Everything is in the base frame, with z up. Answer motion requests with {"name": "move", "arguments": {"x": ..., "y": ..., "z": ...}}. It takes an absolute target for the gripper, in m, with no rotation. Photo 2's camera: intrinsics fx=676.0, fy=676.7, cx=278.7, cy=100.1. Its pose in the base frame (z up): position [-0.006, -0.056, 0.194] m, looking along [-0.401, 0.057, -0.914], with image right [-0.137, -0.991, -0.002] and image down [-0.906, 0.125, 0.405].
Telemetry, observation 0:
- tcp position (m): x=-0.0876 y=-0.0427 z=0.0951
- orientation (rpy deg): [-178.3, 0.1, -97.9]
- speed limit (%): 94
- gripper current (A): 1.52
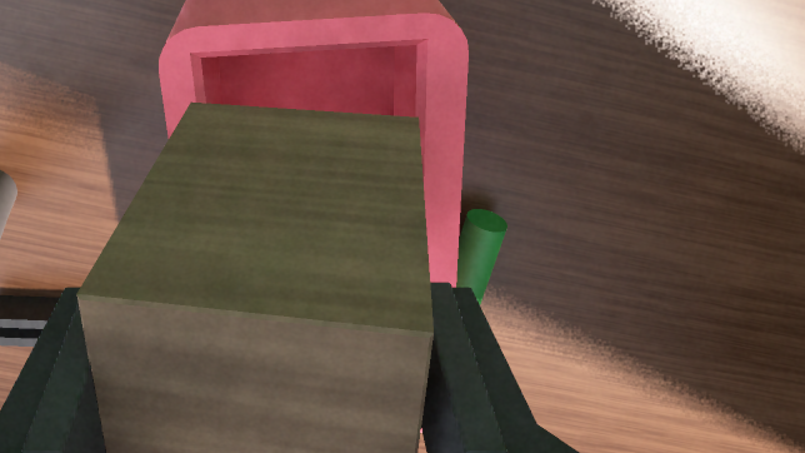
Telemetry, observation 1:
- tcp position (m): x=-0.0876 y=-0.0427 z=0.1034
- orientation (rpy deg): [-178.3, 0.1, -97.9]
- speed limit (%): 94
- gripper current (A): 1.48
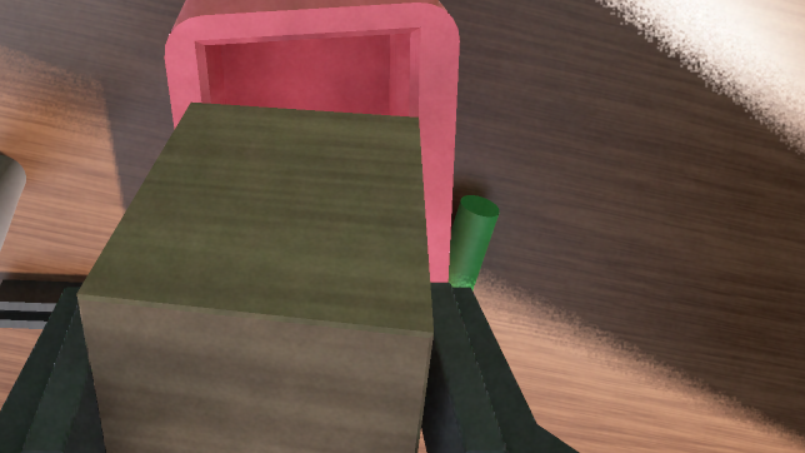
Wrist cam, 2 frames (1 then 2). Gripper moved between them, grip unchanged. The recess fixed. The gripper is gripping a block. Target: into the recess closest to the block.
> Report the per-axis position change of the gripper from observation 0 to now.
x=0.0000 y=0.0000 z=0.0083
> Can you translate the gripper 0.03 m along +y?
{"name": "move", "arguments": {"x": -0.0876, "y": -0.0127, "z": 0.1034}}
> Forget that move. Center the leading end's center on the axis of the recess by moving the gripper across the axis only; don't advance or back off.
{"name": "move", "arguments": {"x": -0.0824, "y": -0.0466, "z": 0.1034}}
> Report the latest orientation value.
[-178.3, 0.1, -97.9]
